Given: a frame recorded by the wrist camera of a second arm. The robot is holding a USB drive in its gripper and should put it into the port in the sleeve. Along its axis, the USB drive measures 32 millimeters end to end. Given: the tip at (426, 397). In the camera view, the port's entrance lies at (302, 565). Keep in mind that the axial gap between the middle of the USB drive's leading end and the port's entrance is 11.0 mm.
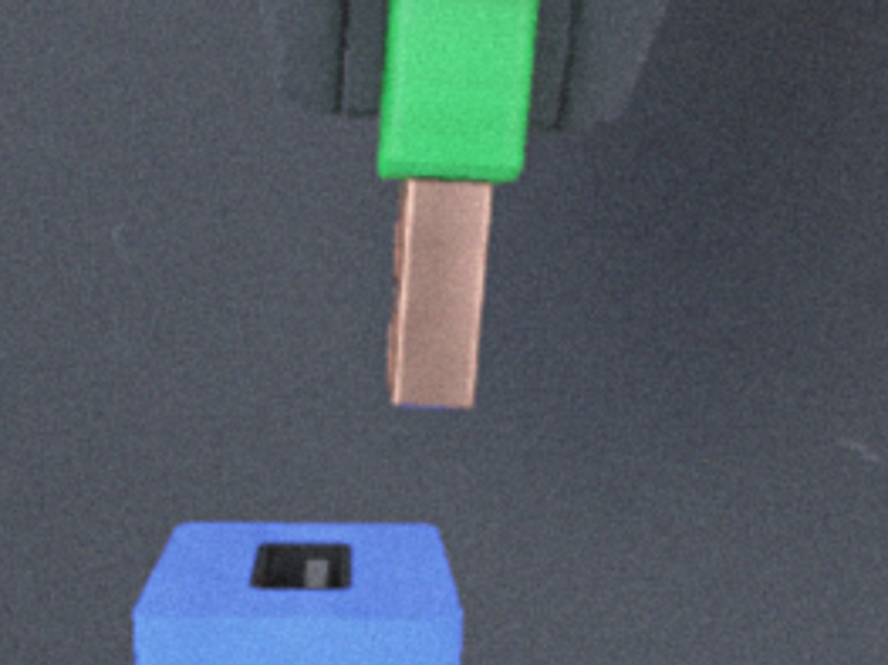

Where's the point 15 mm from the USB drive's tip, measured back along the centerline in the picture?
(448, 120)

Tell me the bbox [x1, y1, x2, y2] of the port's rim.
[259, 544, 340, 588]

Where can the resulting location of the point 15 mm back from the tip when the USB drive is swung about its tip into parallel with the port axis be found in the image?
(436, 120)

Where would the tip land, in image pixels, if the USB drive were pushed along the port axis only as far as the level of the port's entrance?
(420, 577)

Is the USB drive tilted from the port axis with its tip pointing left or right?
Left

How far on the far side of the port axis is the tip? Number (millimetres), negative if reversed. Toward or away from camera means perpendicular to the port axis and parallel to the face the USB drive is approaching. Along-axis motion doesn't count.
-3.1

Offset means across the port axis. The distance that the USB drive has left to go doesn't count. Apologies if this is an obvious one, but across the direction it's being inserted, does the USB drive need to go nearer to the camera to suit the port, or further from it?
further

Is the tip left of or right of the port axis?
Right

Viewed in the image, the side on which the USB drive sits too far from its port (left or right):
Right

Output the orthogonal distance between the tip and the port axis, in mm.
8.2 mm
